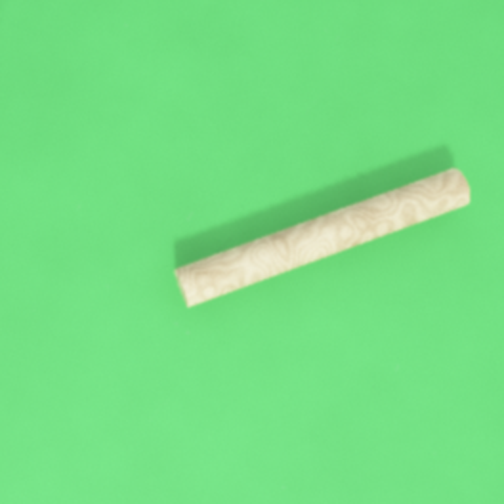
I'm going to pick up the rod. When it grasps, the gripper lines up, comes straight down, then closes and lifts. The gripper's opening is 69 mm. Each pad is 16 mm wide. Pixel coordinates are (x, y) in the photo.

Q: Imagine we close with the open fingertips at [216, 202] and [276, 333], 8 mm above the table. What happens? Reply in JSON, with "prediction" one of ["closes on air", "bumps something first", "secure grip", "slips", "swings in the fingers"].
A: {"prediction": "secure grip"}
